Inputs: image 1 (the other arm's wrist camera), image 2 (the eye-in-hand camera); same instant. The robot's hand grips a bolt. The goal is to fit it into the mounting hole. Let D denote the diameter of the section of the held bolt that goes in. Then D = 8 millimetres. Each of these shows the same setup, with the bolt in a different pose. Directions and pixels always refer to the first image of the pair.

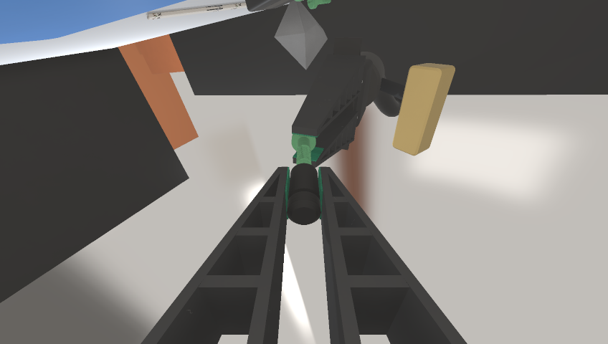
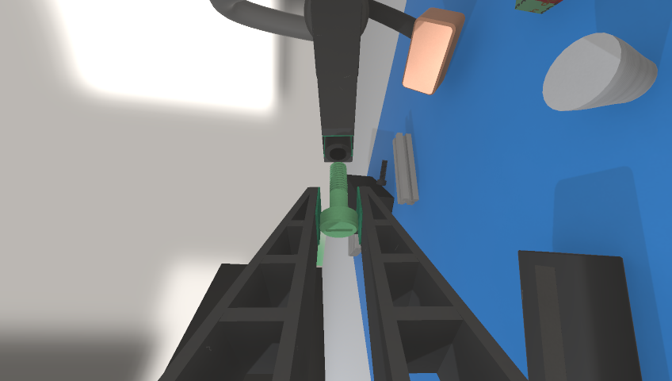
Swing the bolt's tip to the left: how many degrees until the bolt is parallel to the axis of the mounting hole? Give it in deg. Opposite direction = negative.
0

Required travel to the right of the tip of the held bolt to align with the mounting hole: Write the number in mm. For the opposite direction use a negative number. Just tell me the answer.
0.0
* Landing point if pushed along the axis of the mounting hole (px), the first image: (303, 174)
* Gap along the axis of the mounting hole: 8.4 mm

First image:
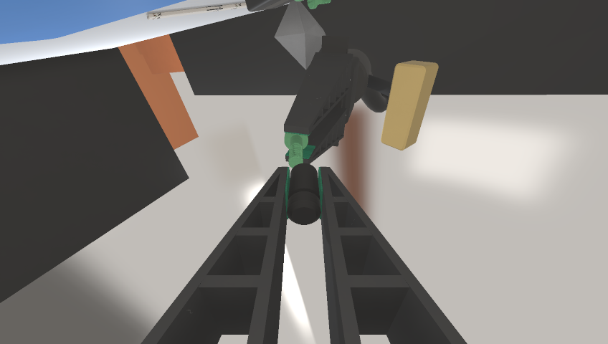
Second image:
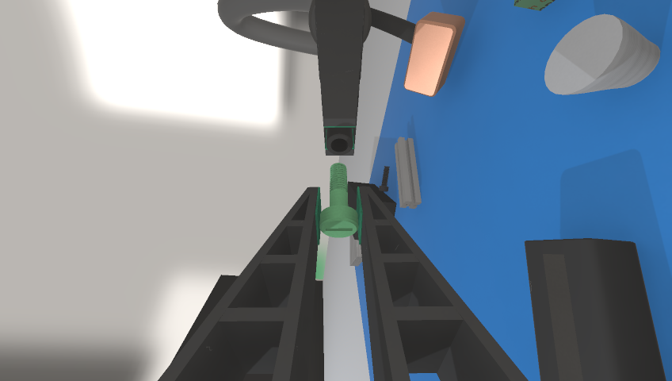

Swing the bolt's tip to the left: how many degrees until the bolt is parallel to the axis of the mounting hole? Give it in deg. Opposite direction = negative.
1

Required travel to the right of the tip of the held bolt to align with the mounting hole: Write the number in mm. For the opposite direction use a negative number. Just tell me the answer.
4.3
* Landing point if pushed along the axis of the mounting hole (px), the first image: (295, 175)
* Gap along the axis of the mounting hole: 11.3 mm

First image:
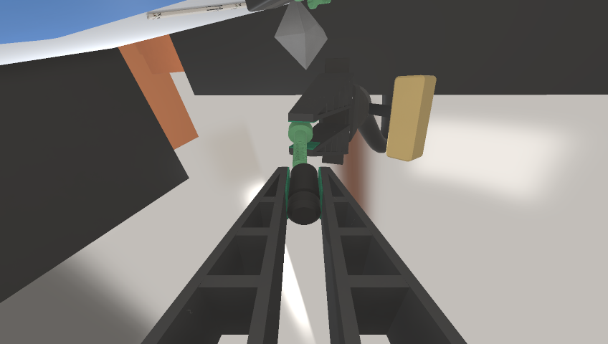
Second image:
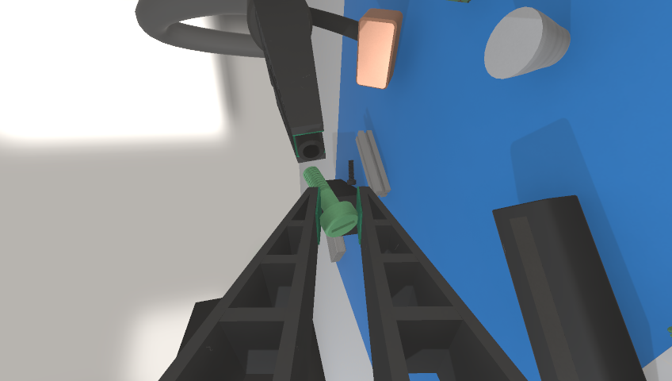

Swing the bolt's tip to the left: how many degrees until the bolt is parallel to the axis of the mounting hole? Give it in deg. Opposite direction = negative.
0

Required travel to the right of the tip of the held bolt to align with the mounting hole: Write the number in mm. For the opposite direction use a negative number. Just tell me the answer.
2.2
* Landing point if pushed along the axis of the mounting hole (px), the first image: (299, 178)
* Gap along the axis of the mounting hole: 11.3 mm

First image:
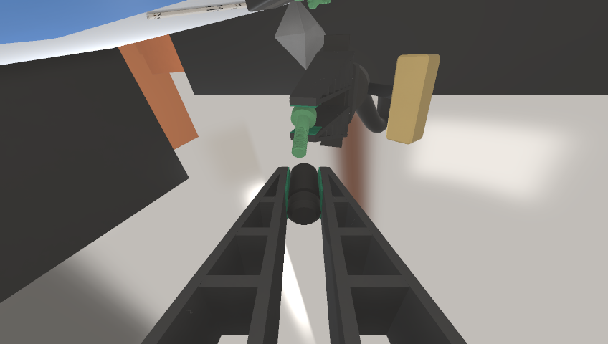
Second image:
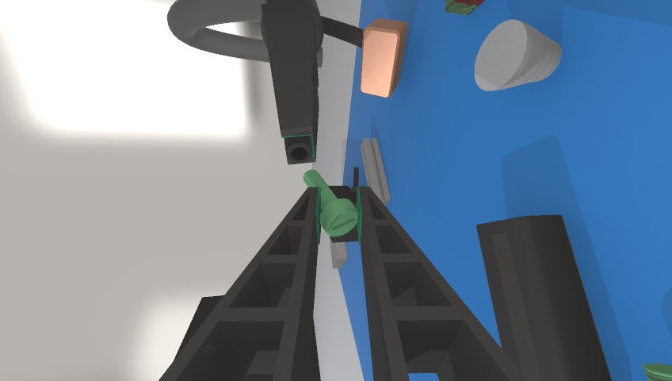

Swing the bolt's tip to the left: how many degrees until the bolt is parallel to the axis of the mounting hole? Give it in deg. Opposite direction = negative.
-5

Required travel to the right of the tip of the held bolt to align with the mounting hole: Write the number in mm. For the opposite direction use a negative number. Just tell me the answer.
2.8
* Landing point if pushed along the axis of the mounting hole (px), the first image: (298, 166)
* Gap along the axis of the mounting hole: 13.2 mm
